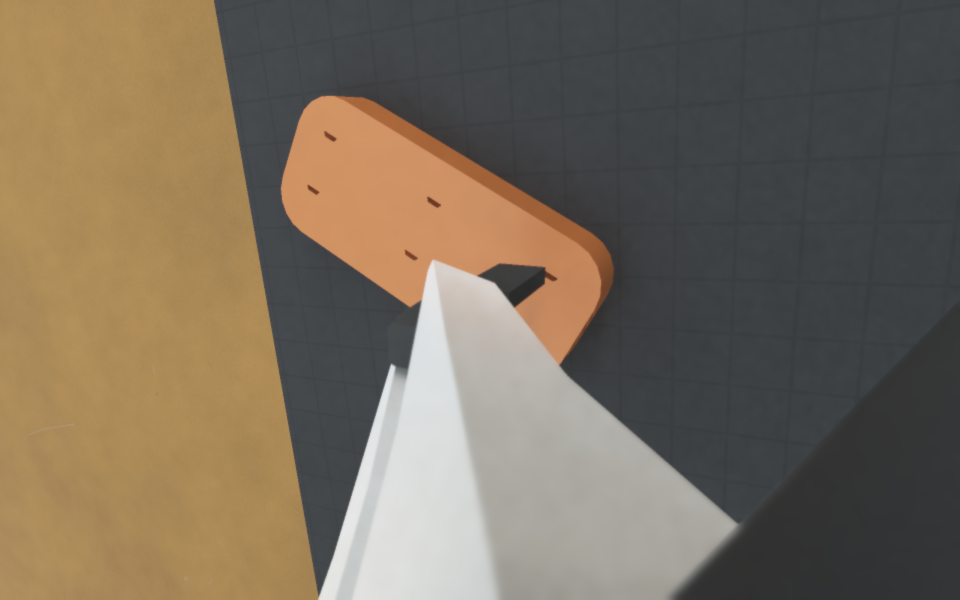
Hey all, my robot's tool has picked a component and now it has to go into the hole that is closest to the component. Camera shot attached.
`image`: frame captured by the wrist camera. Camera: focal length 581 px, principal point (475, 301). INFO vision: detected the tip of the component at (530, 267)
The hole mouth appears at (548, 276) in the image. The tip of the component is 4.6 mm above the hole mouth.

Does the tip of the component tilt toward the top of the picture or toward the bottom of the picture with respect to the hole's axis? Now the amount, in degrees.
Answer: 1° down
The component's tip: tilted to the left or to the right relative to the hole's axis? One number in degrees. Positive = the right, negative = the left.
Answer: -2
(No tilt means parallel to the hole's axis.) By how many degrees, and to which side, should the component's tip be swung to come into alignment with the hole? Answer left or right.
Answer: 2 degrees, right
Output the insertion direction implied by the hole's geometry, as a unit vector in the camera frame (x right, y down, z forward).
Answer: [0.42, -0.27, 0.86]
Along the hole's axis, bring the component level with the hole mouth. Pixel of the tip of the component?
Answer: (537, 263)
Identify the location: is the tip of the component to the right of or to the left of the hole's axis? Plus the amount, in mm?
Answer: 3 mm left
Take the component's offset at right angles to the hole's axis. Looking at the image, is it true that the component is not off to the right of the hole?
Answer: Yes
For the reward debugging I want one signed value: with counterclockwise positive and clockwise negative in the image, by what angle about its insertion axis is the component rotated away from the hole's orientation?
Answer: 28°
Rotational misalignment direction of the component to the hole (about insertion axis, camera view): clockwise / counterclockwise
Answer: counterclockwise
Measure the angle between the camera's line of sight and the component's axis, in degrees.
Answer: 22
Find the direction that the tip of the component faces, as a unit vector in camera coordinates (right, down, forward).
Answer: [0.39, -0.26, 0.88]
